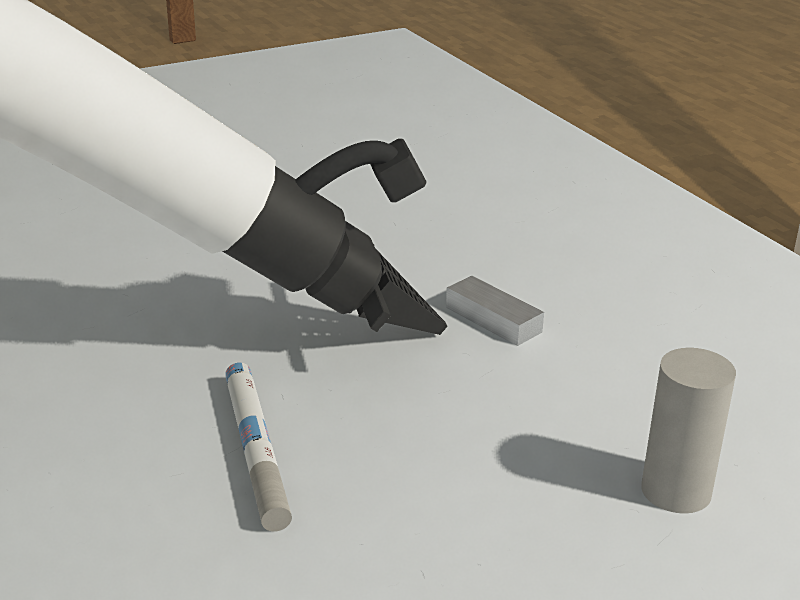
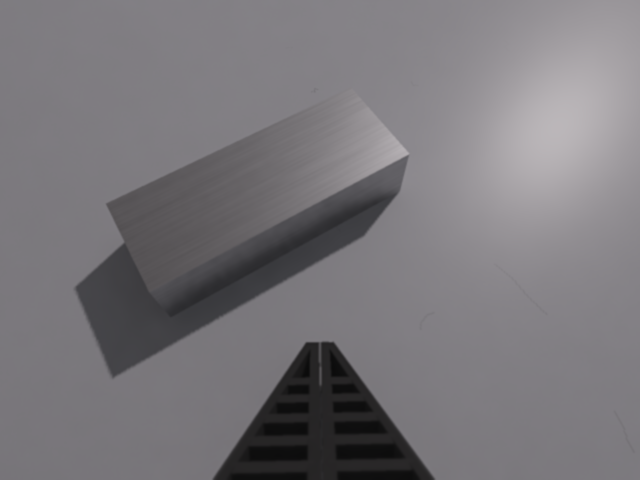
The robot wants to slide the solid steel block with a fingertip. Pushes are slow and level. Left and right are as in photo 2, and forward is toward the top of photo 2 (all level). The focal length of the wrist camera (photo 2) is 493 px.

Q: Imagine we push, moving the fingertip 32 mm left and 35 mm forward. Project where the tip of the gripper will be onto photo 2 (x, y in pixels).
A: [193, 217]

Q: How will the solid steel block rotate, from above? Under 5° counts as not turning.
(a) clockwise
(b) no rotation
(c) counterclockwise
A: a
